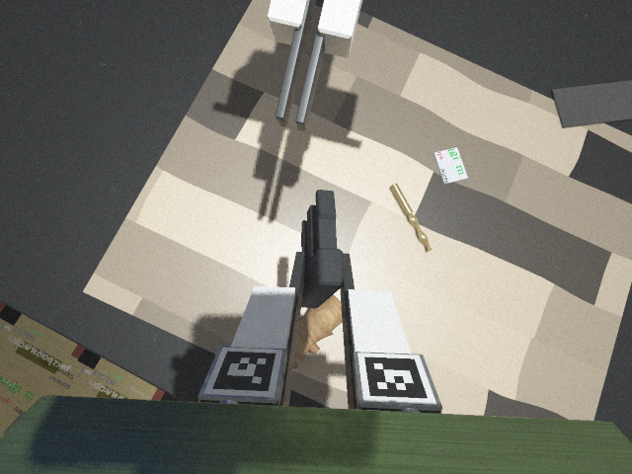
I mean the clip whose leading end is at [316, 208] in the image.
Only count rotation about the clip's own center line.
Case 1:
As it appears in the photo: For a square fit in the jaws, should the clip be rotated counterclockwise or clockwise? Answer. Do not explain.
Counterclockwise
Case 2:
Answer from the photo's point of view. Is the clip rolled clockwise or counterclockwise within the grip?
Clockwise
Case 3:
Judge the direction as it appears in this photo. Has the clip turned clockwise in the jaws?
Yes
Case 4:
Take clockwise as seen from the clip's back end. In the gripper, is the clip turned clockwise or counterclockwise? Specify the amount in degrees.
14° clockwise
